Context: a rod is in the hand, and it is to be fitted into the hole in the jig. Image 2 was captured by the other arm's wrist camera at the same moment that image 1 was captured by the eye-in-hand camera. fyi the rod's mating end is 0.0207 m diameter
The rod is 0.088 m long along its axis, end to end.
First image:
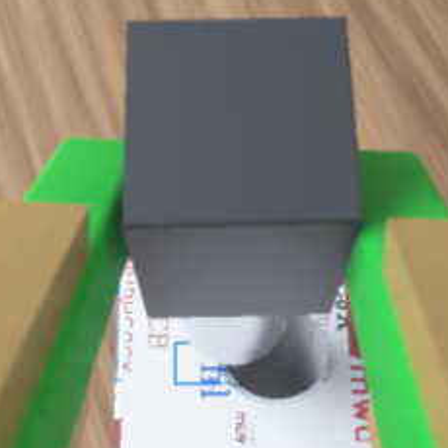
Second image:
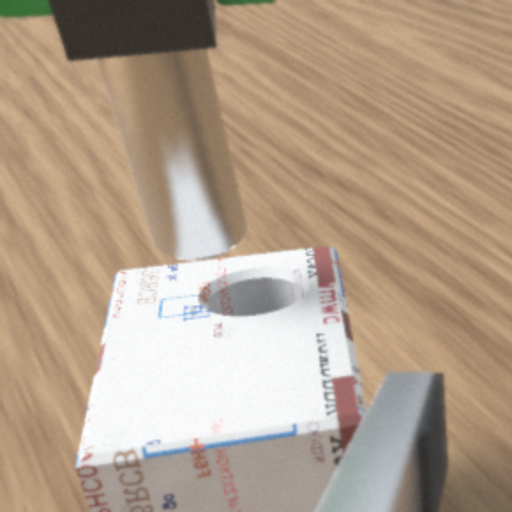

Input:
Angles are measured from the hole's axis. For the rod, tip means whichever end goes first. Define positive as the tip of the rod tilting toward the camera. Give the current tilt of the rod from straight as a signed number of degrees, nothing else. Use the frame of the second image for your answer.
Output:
-9
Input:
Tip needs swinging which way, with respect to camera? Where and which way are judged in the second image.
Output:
Toward the camera.
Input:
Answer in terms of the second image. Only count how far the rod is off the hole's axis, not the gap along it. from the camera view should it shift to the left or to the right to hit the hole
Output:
to the right
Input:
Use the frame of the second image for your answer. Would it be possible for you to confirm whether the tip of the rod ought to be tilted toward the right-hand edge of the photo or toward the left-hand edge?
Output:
It ought to be tilted toward the left-hand edge.
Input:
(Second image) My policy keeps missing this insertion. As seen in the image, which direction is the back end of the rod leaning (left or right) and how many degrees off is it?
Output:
Left, 2 degrees
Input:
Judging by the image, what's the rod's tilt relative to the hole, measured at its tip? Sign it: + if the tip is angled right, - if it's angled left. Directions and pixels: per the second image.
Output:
2°
